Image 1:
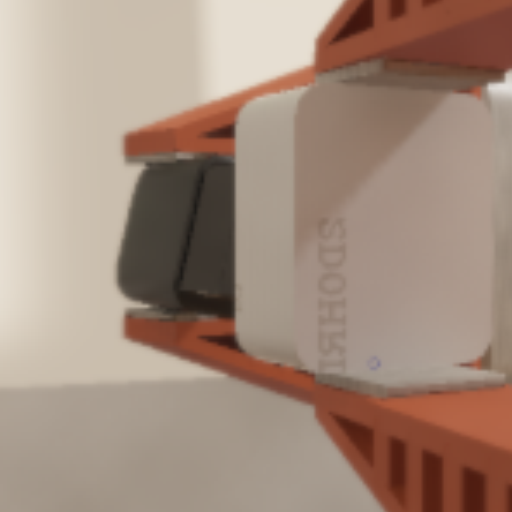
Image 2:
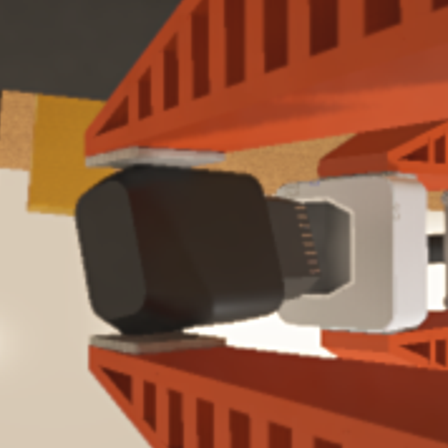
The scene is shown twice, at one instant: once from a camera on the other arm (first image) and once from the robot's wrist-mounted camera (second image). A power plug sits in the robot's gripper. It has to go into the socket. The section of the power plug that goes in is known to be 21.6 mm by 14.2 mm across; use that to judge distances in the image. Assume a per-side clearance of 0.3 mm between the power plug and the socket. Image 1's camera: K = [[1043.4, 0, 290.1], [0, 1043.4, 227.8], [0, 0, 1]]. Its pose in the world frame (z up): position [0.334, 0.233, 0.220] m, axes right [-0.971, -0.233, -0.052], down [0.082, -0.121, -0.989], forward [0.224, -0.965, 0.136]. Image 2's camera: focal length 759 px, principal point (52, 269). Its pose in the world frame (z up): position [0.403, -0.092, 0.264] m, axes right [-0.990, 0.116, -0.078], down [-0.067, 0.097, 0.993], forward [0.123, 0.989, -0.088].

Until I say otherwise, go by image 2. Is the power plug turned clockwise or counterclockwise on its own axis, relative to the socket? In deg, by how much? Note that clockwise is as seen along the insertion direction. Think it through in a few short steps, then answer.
Across its tip, its midline runs from (272, 198) to (294, 299)
Matched to the socket, that would run from (282, 195) to (283, 300)
So it's rolled about 13° counterclockwise
Answer: counterclockwise, 13 deg
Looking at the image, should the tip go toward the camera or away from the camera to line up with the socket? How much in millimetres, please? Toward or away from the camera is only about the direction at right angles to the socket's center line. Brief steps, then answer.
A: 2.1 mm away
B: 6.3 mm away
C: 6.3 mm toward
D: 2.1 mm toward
Tip at (283, 248), socket at (321, 247)
Gap along the axis ≈ 26.2 mm
Pushed straight in, it lands at (346, 246)
Its miss has a component of 25.2 px toward the camera
Scale that way ≈ 4.01 px/mm
Offset = 25.2 / 4.01 = 6.3 mm
Answer: B
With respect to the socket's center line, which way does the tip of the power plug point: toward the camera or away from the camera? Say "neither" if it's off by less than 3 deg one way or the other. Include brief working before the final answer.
Tip at (283, 248)
50 mm back along its center line: (113, 251)
If it were straight, that would be at (113, 251)
The difference has a component of 0.0 px toward the camera
At about 4.34 px/mm, that's 0.0 / 4.34 = 0.0 mm
Its back end leans asin(0.0 / 50) = 0° that way
Answer: neither
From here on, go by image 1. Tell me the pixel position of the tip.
(269, 238)
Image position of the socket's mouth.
(317, 239)
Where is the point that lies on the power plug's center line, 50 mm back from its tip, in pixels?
(155, 236)
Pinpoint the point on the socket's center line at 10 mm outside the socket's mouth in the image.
(283, 238)
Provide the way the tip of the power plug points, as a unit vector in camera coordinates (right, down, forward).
[0.49, 0.00, -0.87]
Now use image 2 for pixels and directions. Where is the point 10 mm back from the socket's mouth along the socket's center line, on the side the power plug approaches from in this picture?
(298, 248)
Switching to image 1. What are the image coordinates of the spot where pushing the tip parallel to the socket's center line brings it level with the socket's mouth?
(356, 239)
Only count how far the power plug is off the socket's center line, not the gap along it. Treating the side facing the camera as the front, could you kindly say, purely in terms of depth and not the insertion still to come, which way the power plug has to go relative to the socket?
Toward the front
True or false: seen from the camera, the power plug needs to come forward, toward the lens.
True
